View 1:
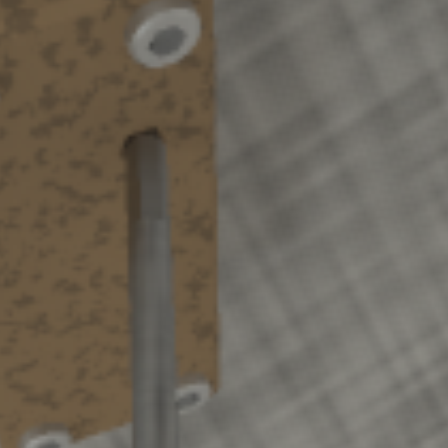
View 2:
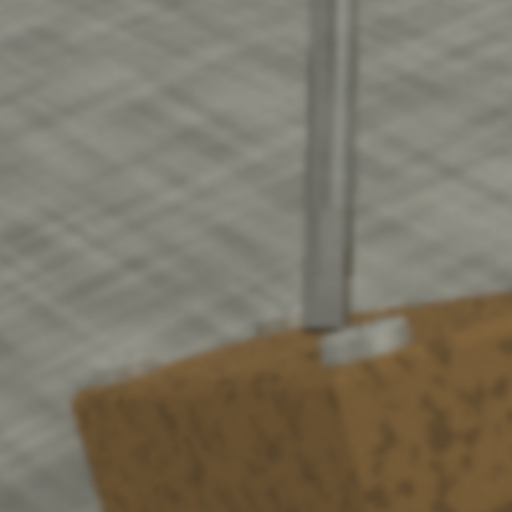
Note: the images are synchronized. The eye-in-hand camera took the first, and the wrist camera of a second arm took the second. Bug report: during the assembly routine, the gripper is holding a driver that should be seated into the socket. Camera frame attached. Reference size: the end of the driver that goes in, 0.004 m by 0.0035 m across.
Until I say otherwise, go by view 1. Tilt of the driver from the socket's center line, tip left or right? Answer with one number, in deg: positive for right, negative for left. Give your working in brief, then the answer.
Tip at x=145, y=146
30 mm back along its center line: x=155, y=418
If it were straight, that would be at x=262, y=399
The difference has a component of 104.7 px left
At about 11.54 px/mm, that's 104.7 / 11.54 = 9.1 mm
Its rear end leans asin(9.1 / 30) = 18° that way, so its tip points right
Final answer: 18
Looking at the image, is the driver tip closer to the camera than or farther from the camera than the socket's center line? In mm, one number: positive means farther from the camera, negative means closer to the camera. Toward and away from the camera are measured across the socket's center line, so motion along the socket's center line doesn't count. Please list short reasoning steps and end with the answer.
View 1: tip at x=145, y=146, socket at x=142, y=146
View 2: tip at x=325, y=332, socket at x=321, y=352
Let g be the gap along the axis, d the offset away from view 1's camera, and s the offset to the right in view 1
s ≈ 0.3 mm
In view 1 it looks 0.1 mm out along the axis: 0.8 g + 0.6 d = 0.1
In view 2 it looks 1.5 mm out along the axis: 1.0 g + 0.06 d - 0.04 s = 1.5
Solving: g = 1.6 mm, d = -2.0 mm
Final answer: -2.0
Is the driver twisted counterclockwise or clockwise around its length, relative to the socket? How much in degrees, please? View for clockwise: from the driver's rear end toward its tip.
Unclear from this view: somewhere between 29 degrees clockwise and 11 degrees counterclockwise. A closer look or another angle would help.
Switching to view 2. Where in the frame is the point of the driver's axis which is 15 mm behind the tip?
x=330, y=148
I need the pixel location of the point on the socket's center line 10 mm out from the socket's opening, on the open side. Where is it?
x=288, y=234
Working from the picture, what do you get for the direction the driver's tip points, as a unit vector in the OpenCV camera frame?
[-0.03, 1.00, 0.07]
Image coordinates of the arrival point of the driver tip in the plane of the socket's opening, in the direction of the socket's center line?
x=331, y=351
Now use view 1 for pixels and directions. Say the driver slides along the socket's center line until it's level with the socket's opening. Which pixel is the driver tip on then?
x=140, y=133
